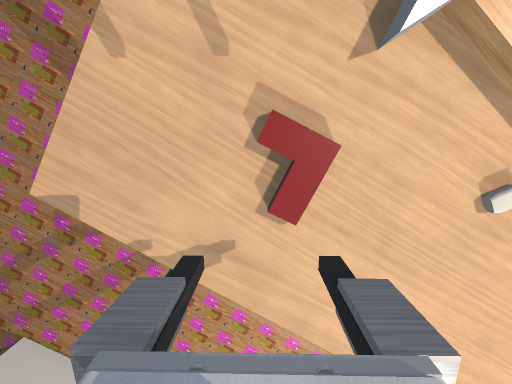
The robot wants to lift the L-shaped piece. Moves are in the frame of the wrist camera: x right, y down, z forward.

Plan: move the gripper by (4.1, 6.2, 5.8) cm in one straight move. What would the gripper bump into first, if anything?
Nothing
